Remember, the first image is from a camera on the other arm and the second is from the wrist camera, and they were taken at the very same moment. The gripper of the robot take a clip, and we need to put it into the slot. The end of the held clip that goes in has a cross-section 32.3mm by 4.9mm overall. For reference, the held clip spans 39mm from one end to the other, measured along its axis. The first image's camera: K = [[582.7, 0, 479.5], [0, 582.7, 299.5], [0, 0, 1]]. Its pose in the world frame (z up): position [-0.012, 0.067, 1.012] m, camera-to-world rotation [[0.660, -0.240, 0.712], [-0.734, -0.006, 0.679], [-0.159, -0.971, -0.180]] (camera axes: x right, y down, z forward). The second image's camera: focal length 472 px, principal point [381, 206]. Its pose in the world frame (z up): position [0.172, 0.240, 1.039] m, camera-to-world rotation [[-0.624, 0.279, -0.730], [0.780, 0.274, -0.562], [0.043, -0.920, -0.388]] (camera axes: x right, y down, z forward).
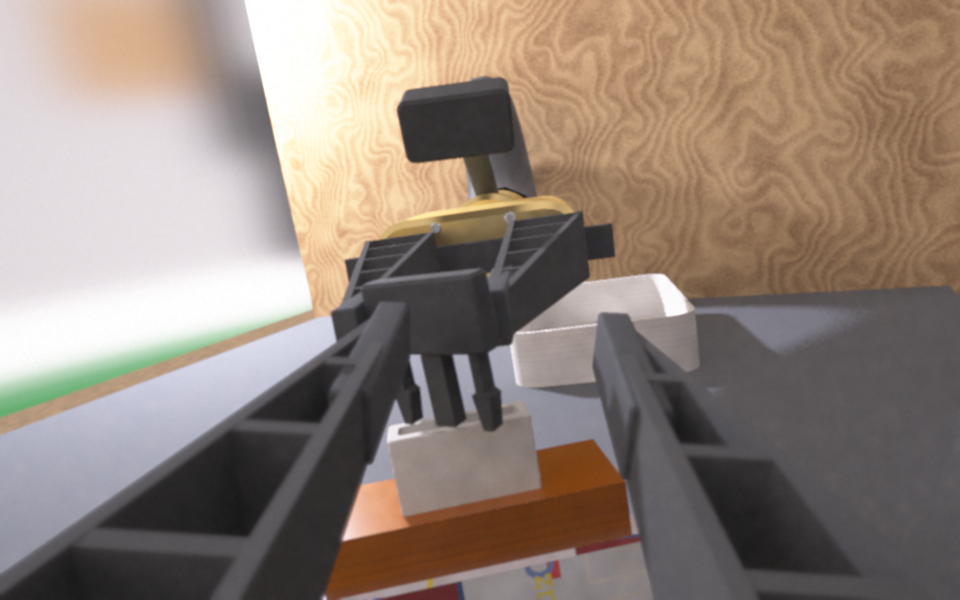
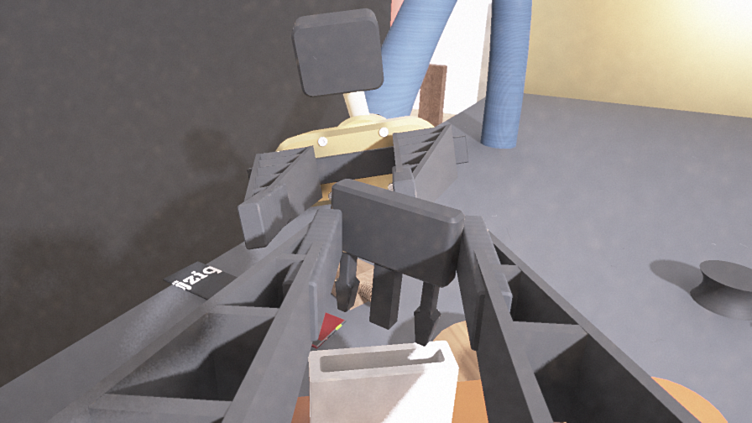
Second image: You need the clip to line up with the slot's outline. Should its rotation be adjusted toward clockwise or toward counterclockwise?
It should be adjusted toward counterclockwise.

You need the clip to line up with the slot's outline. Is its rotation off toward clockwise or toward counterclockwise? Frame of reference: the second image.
It's off toward clockwise.

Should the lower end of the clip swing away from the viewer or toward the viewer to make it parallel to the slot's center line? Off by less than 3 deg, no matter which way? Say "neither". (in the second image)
neither

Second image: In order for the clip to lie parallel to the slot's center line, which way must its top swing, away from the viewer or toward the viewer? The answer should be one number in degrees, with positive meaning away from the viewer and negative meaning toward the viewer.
0

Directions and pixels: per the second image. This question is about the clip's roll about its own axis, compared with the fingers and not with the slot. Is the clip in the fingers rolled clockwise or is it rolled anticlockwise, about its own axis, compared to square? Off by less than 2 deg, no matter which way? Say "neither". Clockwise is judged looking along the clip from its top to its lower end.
clockwise

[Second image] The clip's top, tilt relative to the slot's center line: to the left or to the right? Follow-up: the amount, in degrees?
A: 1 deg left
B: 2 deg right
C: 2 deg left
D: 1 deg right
B

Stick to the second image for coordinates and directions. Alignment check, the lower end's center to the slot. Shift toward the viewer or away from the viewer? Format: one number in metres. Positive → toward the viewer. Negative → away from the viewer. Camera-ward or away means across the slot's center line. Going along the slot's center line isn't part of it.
0.0110

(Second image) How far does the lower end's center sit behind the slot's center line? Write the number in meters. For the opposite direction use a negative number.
0.0110
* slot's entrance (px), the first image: [457, 420]
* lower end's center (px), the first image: [451, 423]
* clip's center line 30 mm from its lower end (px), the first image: [426, 311]
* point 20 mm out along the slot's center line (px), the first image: [445, 351]
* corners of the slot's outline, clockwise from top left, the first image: [398, 427], [515, 404], [519, 412], [397, 436]
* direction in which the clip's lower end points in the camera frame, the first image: [0.20, 0.96, 0.18]
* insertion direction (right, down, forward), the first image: [0.16, 0.97, 0.18]
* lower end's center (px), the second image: [383, 322]
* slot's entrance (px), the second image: [382, 359]
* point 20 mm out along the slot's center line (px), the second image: [386, 295]
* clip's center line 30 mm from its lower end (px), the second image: [392, 228]
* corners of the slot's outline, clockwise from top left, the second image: [319, 356], [439, 346], [446, 361], [320, 372]
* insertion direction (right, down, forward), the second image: [-0.04, 0.92, 0.39]
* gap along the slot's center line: 0.0036 m
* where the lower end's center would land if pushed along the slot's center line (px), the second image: [382, 333]
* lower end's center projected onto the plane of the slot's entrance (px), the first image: [454, 436]

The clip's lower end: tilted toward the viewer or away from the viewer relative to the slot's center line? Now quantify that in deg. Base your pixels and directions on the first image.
0 deg

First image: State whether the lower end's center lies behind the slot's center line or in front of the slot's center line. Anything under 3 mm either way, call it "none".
in front

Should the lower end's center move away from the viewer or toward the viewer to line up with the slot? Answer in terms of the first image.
away
